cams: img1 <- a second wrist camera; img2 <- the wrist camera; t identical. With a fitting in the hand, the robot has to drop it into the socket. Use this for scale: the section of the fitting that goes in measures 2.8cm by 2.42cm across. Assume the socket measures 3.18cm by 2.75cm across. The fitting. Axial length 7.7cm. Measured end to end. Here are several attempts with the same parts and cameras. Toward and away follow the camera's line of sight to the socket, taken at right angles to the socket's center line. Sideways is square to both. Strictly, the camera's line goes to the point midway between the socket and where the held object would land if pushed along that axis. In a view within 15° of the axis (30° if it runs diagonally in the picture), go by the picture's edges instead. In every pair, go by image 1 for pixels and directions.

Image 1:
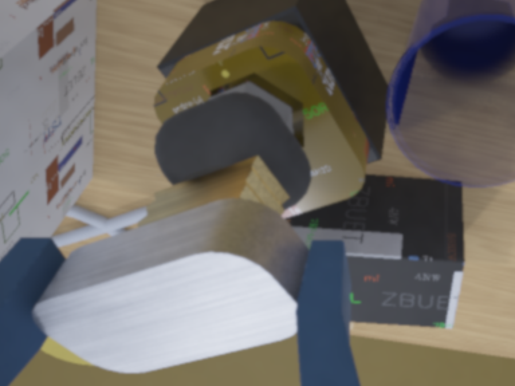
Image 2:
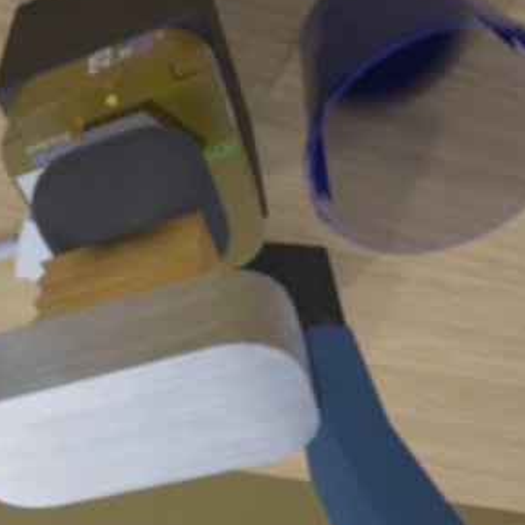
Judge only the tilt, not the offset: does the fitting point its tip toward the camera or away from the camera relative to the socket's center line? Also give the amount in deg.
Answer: 0.0 deg
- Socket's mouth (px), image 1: (258, 120)
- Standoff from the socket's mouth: 0.6 mm

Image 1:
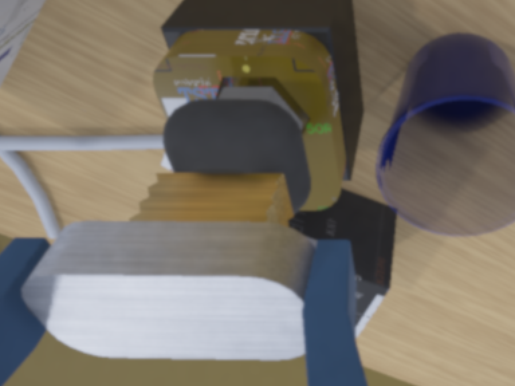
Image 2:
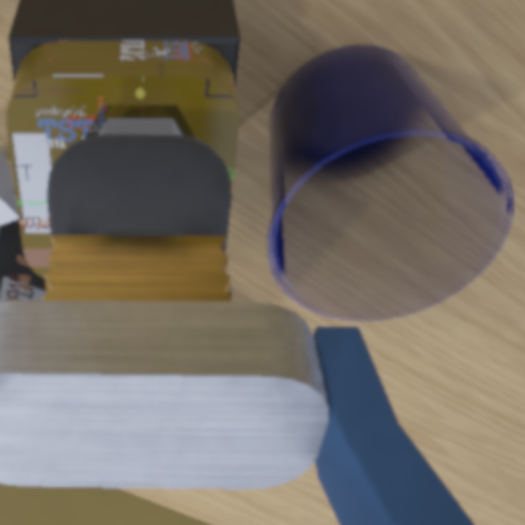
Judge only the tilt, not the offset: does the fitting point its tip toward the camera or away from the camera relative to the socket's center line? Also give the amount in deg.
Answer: 0.0 deg
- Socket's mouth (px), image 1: (259, 118)
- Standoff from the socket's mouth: 1.6 mm

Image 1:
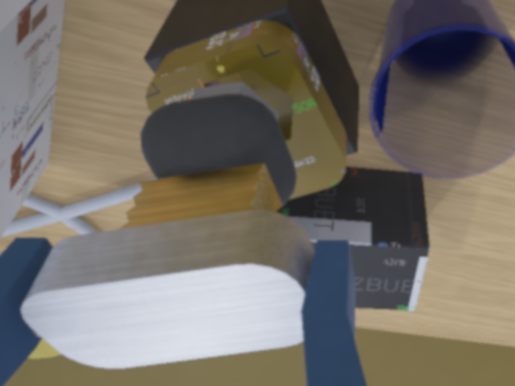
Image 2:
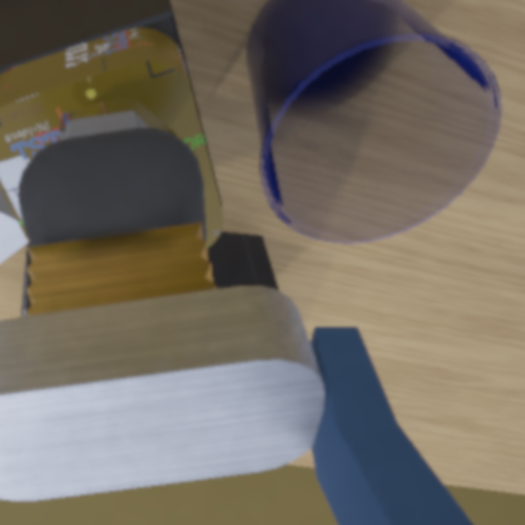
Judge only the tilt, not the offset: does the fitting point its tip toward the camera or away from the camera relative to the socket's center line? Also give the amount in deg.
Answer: 0.0 deg
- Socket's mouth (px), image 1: (249, 113)
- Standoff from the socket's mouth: 11.1 mm
